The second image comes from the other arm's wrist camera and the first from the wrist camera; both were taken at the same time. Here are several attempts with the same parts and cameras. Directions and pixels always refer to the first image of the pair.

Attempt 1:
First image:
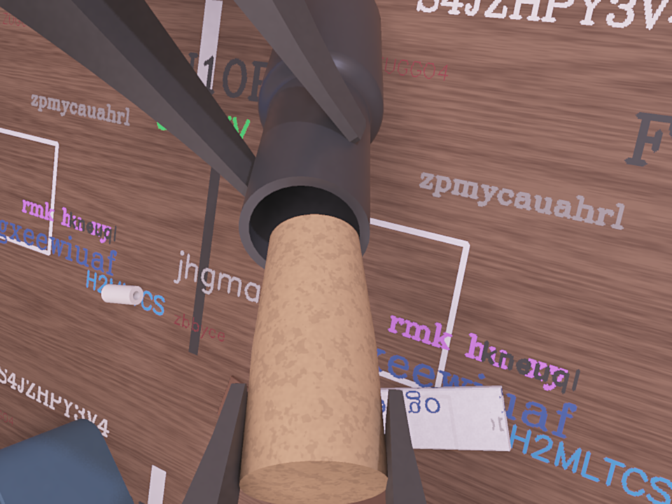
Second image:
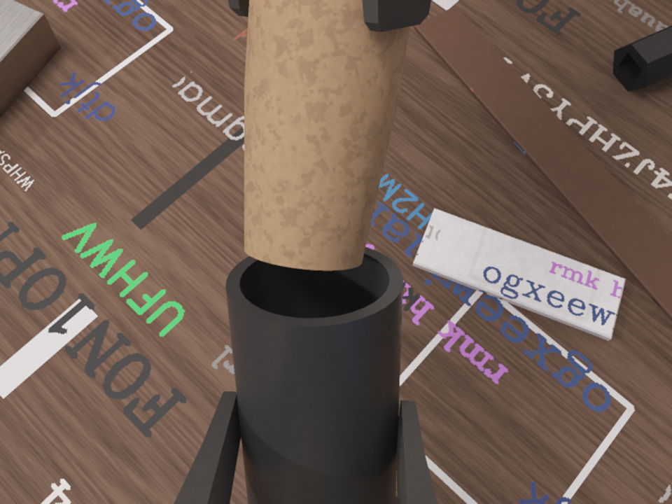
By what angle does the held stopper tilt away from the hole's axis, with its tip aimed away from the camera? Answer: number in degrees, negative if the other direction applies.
-15

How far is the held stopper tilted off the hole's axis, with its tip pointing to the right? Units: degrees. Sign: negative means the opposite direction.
-5
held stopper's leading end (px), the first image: x=314, y=242
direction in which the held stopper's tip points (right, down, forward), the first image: [-0.02, -0.81, 0.59]
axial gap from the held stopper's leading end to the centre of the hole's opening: 3 mm

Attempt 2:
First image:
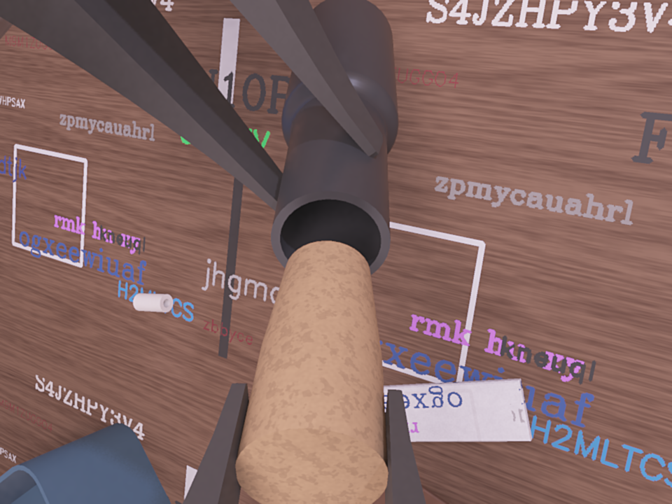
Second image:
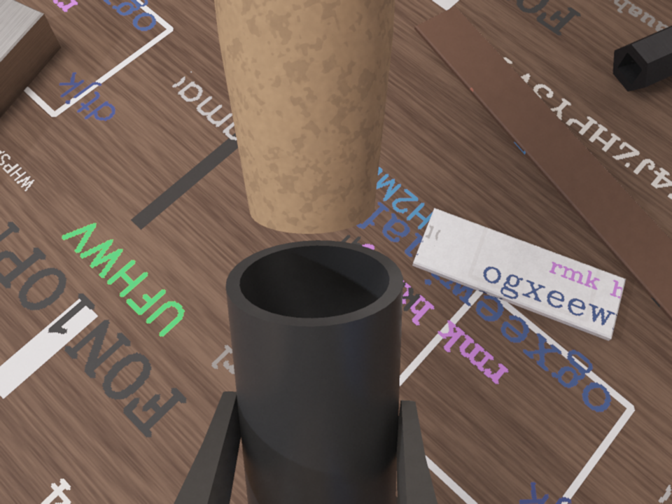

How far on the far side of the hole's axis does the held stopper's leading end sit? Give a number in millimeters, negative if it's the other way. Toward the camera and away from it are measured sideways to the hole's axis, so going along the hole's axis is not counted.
0

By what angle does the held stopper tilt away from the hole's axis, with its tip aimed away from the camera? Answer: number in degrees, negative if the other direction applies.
0

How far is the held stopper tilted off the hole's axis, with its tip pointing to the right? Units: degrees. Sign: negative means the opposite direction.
0
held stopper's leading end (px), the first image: x=327, y=274
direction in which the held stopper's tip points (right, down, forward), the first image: [0.04, -0.62, 0.79]
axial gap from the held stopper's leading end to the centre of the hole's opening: 11 mm

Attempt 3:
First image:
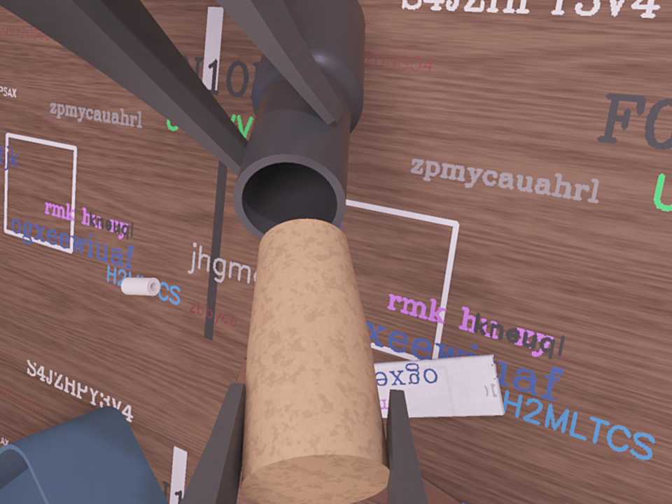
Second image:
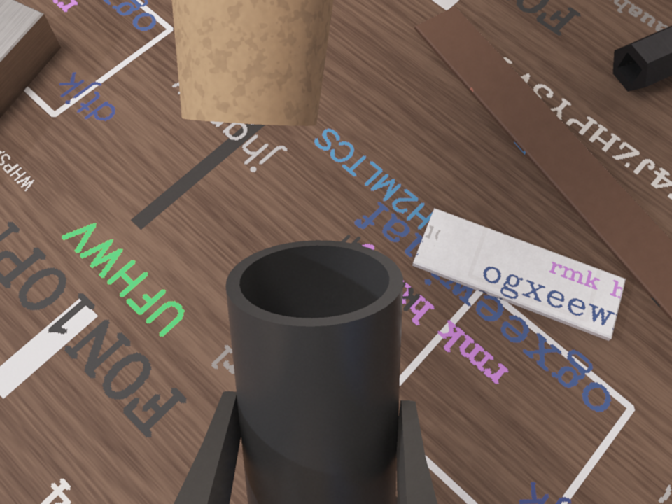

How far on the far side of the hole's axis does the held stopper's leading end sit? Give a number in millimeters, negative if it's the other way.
-6

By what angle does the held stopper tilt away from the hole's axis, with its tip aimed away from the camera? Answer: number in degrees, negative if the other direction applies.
-12

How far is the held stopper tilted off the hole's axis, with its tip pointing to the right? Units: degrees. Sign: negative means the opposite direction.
-9
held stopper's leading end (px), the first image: x=303, y=248
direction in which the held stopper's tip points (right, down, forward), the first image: [-0.08, -0.77, 0.63]
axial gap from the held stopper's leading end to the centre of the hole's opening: 22 mm

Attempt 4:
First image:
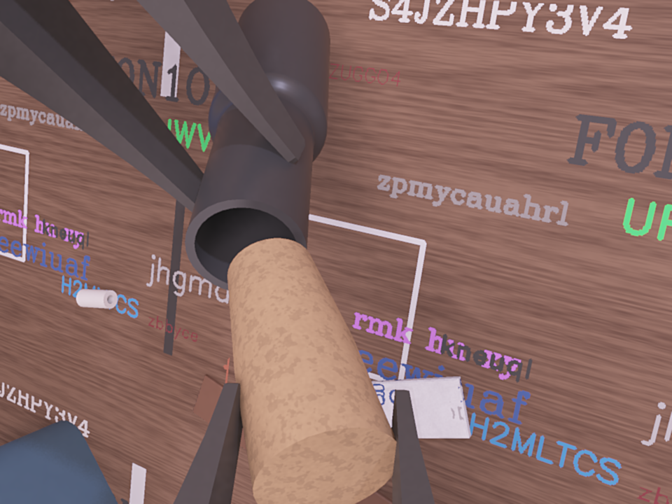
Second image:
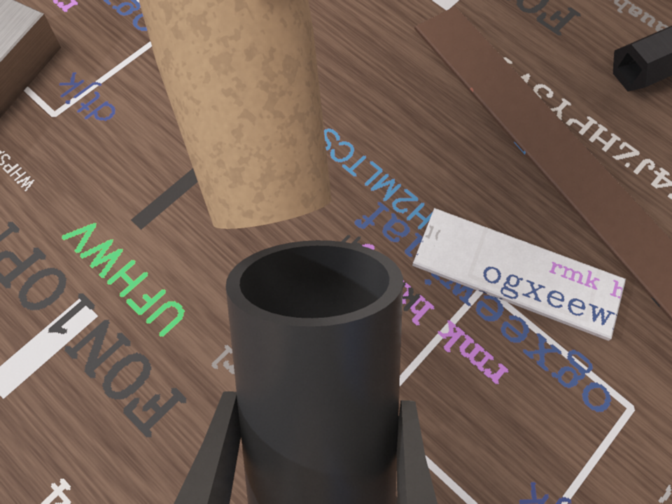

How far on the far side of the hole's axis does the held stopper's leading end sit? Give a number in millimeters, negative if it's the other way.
-3

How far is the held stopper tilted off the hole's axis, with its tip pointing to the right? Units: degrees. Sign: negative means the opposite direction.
-15
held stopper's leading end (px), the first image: x=270, y=272
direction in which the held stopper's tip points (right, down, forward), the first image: [-0.26, -0.63, 0.73]
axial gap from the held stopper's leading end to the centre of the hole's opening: 9 mm

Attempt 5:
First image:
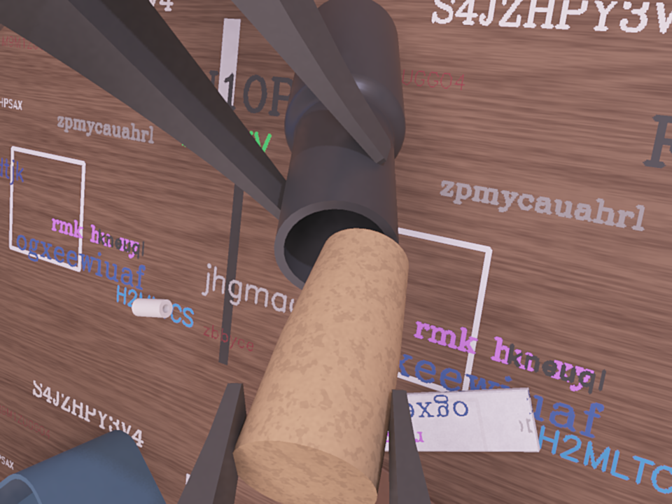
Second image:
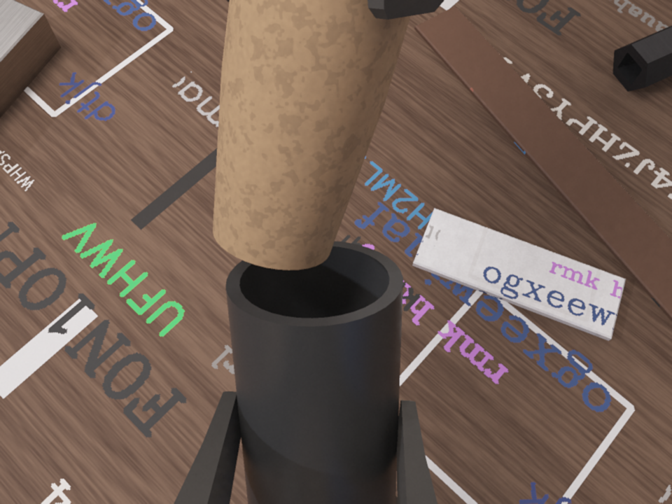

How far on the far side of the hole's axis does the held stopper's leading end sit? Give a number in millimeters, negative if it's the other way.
-3

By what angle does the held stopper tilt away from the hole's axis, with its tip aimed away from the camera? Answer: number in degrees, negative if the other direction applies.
-9

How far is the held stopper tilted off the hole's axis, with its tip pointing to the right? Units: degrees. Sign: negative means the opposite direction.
11
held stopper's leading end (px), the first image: x=365, y=260
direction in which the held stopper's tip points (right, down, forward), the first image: [0.23, -0.71, 0.67]
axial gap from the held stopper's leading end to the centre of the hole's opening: 5 mm

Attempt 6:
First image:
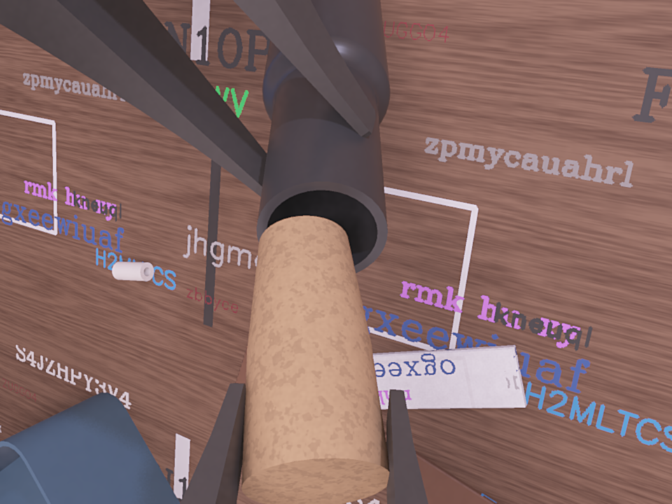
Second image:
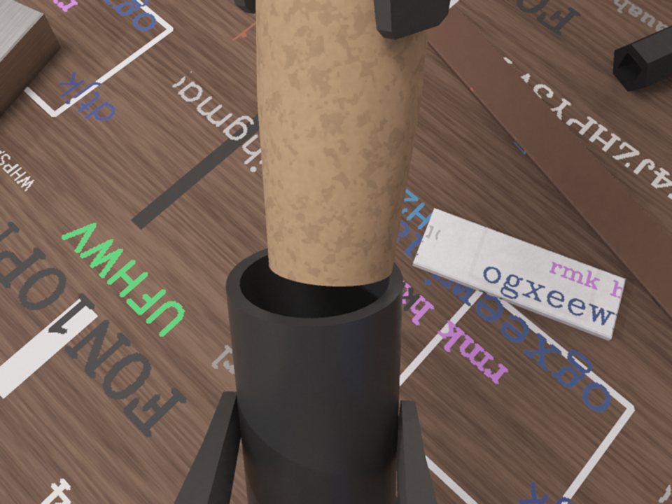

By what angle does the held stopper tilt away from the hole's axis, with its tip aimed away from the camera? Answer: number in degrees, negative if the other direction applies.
-10

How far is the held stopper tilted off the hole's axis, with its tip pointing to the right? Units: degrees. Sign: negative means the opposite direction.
-5
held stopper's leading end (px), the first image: x=303, y=244
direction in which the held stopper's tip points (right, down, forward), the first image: [-0.08, -0.80, 0.60]
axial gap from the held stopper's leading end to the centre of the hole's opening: 3 mm
